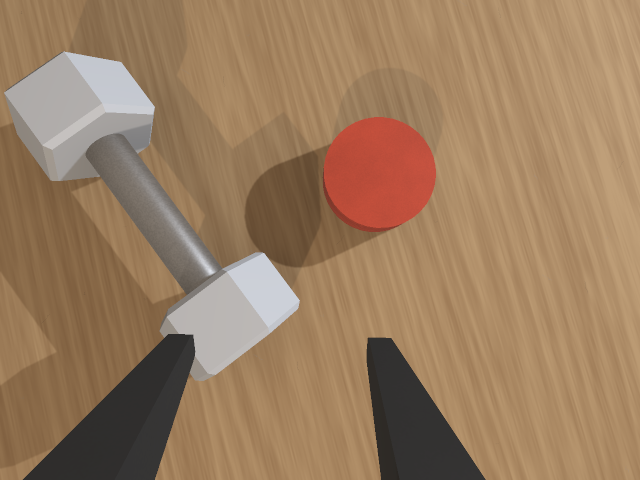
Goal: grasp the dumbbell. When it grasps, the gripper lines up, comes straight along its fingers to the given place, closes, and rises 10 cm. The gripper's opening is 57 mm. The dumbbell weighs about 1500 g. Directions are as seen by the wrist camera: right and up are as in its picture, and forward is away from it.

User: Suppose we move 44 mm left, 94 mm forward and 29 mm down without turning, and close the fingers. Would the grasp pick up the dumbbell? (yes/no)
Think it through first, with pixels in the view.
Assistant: Open fingertips: (165, 353) and (268, 355)
Their height above the table: 31 mm
Way in: clear.
The fingers overlap it by 21 mm from their tips.
They meet a corner or a slope.
That's too steep for friction to hold.
Answer: no

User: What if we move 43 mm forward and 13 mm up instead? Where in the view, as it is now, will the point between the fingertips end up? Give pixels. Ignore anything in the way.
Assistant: (289, 289)

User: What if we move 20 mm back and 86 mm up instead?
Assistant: (274, 58)

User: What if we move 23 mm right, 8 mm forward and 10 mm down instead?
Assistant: (347, 367)

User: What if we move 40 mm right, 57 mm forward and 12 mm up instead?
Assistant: (377, 289)

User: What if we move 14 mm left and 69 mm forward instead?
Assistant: (266, 310)

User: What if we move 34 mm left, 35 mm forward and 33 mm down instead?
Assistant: (206, 403)

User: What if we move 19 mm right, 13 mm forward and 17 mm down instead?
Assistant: (337, 382)
